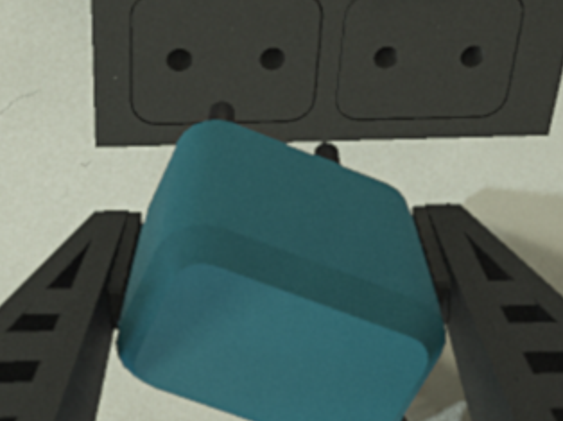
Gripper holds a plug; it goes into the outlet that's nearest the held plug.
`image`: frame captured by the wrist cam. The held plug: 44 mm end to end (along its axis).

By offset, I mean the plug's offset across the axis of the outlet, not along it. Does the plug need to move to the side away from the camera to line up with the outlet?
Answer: Yes
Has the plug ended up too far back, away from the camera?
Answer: No
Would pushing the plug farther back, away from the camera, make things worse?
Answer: No
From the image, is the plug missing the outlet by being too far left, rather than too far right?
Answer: No
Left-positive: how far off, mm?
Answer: -6.5 mm
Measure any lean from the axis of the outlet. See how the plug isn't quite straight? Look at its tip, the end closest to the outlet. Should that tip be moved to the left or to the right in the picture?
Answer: Left
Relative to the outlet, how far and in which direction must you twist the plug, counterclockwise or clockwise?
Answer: Twist it 21° counterclockwise.
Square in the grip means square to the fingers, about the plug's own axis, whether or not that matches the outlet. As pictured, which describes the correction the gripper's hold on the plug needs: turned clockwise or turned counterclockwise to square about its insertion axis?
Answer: It needs to be turned counterclockwise.
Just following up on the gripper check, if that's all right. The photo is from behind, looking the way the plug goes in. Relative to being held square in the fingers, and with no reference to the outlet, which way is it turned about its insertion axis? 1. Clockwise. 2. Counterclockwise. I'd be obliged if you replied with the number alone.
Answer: 1
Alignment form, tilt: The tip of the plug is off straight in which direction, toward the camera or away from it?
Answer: The tip is off straight by 5° away from the camera.
